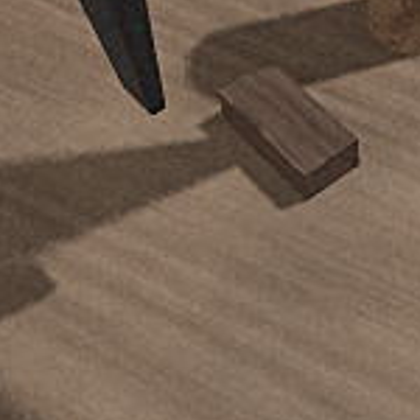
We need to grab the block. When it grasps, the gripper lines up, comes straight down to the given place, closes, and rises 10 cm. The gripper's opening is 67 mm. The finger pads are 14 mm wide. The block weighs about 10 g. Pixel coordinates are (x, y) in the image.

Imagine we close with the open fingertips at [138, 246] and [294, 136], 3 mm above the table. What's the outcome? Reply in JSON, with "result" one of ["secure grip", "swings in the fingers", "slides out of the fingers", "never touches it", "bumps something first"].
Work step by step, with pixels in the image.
Way in: a finger hits the block at [303, 124].
Answer: {"result": "bumps something first"}
